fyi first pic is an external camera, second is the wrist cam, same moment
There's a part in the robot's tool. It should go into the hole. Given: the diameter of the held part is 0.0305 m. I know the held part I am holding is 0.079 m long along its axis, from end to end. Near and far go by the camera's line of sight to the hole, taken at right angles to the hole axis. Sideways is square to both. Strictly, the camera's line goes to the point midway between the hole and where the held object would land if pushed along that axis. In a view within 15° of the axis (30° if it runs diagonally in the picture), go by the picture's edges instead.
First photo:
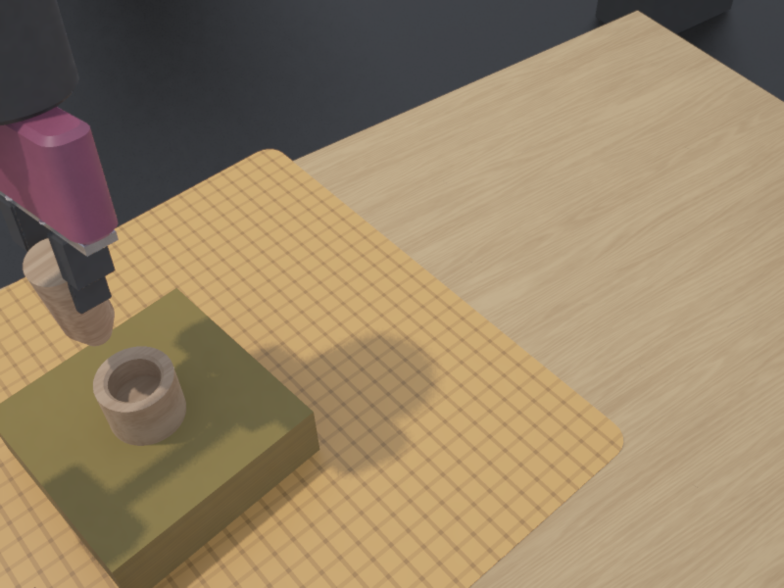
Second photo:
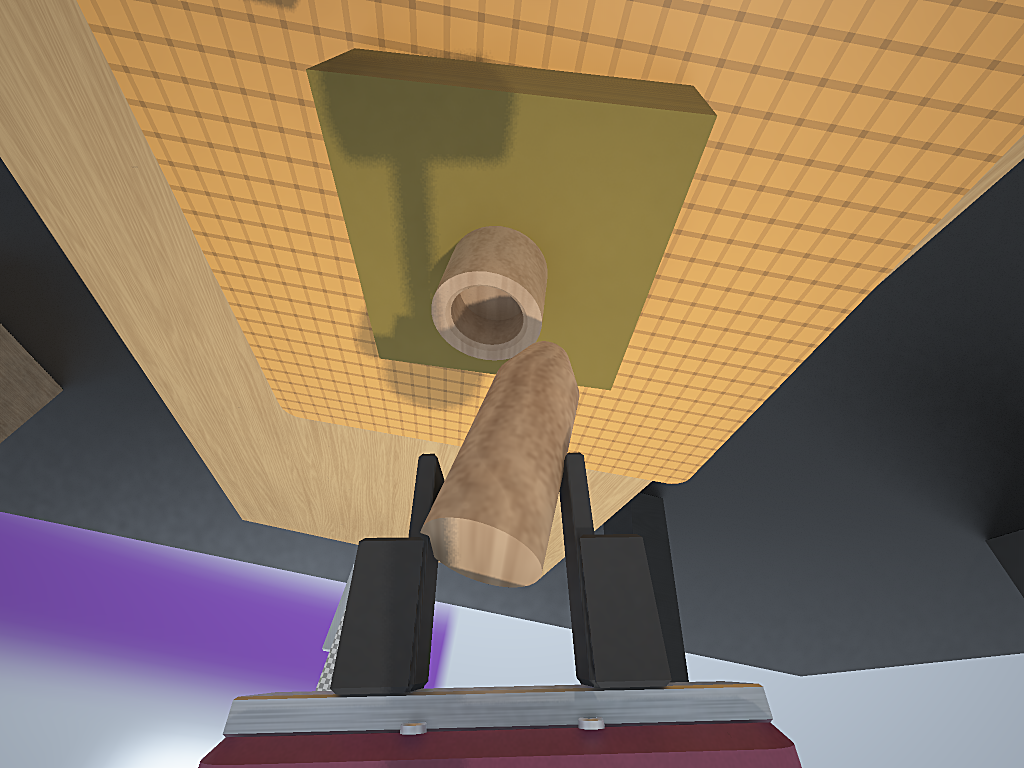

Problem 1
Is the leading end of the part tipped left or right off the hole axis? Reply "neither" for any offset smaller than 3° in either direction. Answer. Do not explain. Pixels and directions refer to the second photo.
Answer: right
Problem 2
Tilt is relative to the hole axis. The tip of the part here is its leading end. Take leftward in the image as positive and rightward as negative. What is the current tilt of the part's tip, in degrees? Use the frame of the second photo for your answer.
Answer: -9.2°
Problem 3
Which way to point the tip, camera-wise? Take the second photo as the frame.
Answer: Toward the camera.
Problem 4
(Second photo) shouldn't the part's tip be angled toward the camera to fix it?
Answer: yes
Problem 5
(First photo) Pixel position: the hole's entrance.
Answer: (133, 378)
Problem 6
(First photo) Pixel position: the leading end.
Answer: (96, 332)
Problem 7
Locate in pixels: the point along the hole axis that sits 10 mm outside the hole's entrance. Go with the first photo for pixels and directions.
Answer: (129, 368)
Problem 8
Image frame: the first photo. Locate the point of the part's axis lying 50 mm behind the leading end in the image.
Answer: (70, 290)
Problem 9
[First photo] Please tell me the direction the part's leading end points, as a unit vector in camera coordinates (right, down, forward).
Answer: [0.00, 0.51, 0.86]
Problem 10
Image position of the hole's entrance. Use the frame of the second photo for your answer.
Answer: (486, 320)
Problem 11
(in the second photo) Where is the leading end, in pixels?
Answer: (546, 360)
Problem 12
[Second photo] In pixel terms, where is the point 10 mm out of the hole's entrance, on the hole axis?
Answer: (482, 335)
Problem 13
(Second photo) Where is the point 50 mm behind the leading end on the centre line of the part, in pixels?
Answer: (512, 460)
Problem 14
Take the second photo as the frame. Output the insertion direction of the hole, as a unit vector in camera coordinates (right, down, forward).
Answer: [0.12, -0.73, 0.67]
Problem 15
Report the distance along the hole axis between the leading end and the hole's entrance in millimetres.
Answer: 21.1 mm
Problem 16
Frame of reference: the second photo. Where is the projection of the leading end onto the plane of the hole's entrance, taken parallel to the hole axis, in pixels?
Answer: (549, 325)
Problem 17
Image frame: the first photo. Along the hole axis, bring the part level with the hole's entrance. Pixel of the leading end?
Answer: (106, 354)
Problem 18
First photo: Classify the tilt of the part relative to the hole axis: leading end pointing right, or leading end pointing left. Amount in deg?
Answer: right, 3.8°
